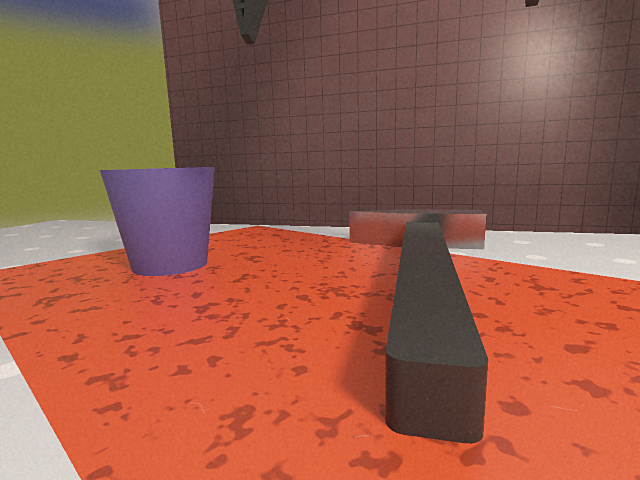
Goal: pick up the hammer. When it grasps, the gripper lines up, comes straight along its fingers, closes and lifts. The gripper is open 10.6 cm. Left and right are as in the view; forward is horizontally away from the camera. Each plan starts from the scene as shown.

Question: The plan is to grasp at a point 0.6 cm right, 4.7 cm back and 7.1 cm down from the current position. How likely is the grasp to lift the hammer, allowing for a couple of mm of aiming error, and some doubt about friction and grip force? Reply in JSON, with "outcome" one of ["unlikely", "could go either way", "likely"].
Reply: {"outcome": "unlikely"}

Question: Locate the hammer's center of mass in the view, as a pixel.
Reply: [426, 231]

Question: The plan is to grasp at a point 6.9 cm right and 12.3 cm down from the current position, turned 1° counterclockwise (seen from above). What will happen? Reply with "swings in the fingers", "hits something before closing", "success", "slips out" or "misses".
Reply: hits something before closing

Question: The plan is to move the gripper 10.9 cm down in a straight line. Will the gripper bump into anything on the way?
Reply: No

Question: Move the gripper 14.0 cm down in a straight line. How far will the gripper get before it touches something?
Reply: About 12.8 cm
